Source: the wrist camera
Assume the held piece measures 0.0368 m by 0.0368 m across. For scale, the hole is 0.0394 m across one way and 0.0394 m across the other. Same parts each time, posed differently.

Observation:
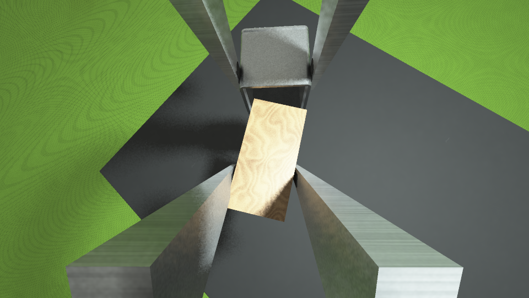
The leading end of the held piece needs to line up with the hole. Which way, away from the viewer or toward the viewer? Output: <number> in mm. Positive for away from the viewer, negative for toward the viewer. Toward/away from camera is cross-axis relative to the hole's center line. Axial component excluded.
-7
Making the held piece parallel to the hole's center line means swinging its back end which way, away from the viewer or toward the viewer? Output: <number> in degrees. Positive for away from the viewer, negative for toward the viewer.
0
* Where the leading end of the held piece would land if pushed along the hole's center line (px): [278, 106]

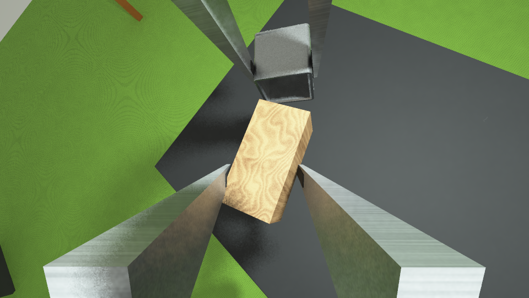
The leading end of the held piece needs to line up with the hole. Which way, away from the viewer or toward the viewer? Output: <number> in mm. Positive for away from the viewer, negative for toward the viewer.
21
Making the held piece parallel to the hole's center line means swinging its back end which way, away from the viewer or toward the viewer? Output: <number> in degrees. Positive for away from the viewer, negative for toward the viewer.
-2
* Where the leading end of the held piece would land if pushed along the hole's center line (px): [286, 77]

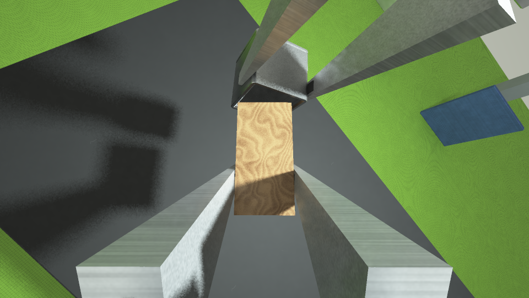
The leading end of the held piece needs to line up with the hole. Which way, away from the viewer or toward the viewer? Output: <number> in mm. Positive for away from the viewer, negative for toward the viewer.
5
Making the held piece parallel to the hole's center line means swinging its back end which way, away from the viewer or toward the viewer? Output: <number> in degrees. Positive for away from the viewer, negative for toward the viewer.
-1
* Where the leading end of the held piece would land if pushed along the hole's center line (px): [265, 101]

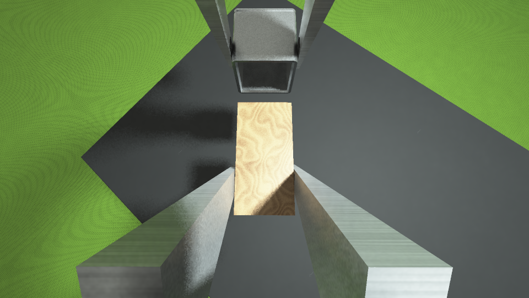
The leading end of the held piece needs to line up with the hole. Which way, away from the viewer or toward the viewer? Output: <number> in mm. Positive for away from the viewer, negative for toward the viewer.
0
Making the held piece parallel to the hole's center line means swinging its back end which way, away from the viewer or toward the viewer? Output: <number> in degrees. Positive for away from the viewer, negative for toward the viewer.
0
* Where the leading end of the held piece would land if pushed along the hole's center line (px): [264, 79]

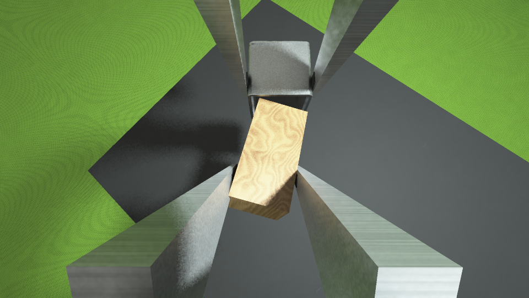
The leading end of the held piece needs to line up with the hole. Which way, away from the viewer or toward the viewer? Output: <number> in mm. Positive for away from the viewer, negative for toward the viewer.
0
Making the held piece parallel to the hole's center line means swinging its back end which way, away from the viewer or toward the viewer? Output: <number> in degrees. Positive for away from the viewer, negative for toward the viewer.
13
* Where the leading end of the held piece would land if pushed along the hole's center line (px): [278, 109]

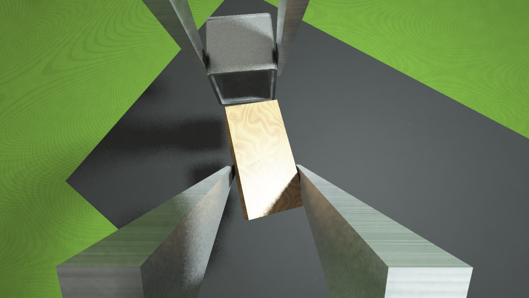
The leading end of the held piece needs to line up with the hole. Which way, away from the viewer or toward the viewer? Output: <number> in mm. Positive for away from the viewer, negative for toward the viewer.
-7
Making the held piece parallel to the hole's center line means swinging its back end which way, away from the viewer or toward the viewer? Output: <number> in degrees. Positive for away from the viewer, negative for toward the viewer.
0
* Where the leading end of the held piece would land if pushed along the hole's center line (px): [247, 94]

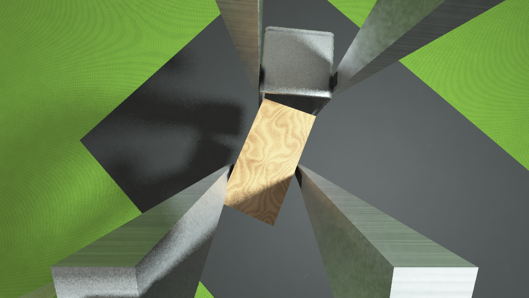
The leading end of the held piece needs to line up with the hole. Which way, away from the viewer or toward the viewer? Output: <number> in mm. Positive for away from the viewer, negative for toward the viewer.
-3
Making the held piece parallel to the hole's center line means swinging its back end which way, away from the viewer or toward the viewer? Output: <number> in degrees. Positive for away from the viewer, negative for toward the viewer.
2
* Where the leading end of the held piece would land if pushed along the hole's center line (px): [289, 108]

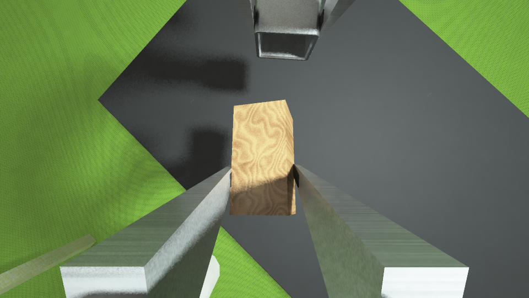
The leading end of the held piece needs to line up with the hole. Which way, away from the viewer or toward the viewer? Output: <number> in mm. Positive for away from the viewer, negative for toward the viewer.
12
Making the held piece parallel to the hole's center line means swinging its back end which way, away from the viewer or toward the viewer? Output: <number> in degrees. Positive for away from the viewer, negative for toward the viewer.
15
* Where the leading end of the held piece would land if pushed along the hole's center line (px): [270, 40]
